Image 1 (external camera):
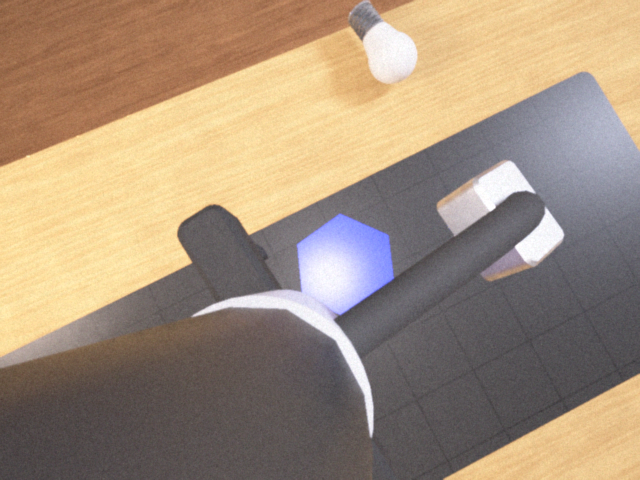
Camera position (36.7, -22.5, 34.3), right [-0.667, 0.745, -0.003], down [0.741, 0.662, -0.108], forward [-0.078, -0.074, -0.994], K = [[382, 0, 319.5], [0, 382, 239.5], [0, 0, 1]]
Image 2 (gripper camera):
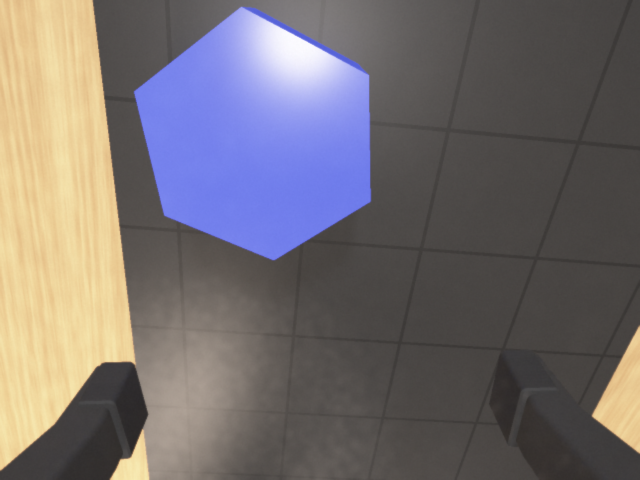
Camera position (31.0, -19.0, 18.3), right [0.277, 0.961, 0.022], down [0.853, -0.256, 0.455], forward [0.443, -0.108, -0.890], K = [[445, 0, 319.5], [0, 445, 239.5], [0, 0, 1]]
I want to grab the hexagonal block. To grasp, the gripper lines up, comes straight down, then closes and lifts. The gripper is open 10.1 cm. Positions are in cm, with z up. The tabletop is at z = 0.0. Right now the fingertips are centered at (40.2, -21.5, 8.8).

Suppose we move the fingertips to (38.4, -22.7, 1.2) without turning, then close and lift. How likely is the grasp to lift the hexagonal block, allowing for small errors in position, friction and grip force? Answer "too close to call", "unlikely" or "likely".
unlikely
